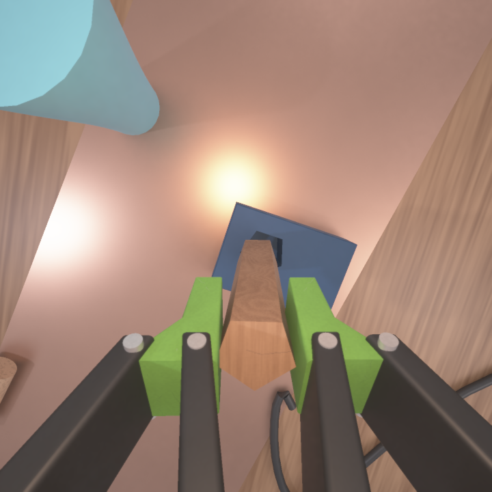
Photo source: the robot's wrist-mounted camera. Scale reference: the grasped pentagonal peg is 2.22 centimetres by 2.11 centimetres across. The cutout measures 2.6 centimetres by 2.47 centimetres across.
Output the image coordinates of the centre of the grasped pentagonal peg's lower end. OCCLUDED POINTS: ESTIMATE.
[257, 256]
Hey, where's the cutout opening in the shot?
[263, 252]
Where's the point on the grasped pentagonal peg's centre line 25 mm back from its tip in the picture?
[257, 270]
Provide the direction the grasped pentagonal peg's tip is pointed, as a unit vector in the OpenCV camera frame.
[0.04, -0.24, 0.97]
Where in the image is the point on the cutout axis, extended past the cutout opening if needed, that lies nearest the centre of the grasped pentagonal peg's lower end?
[264, 255]
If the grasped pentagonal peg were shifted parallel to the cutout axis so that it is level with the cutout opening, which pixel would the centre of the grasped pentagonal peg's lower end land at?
[256, 253]
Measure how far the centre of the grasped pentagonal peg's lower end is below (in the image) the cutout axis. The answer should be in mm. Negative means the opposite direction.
0
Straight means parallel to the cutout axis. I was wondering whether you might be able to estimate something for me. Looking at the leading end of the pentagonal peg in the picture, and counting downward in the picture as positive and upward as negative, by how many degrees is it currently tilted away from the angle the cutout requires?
-3°
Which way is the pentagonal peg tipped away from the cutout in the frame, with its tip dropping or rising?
rising
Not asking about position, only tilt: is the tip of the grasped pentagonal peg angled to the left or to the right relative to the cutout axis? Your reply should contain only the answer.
Right
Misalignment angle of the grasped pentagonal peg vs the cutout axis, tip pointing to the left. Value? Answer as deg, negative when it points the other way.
-4
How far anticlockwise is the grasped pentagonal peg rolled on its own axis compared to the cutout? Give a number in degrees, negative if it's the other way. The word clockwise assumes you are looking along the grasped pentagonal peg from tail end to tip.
18
